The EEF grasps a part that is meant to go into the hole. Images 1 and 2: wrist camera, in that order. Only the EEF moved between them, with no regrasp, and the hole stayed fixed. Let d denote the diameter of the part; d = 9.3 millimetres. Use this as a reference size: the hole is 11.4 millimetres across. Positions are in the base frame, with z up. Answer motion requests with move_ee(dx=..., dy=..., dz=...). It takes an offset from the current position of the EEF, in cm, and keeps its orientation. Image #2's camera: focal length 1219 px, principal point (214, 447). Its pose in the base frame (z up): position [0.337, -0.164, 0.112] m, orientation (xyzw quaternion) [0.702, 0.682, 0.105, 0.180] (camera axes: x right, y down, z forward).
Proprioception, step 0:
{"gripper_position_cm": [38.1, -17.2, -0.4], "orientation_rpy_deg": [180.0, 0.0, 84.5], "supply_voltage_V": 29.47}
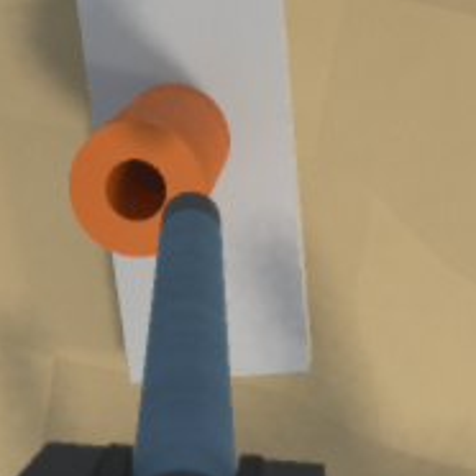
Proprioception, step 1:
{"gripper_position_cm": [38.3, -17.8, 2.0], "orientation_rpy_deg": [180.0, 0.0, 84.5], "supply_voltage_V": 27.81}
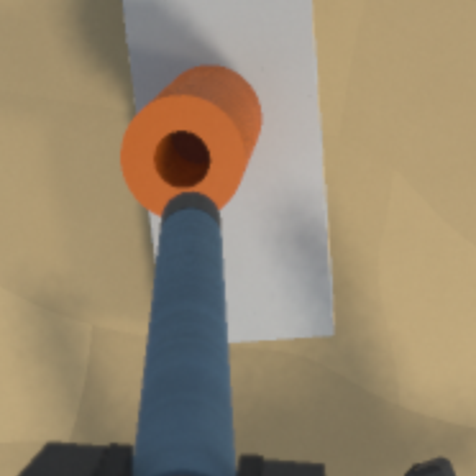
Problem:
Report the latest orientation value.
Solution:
[180.0, 0.0, 84.5]
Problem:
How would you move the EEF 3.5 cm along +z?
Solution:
move_ee(dx=0.0, dy=0.0, dz=3.5)
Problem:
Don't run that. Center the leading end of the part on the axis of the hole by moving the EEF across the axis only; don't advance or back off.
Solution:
move_ee(dx=0.1, dy=-0.8, dz=0.0)
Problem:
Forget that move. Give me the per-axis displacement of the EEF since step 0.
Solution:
[0.2, -0.6, 2.4]
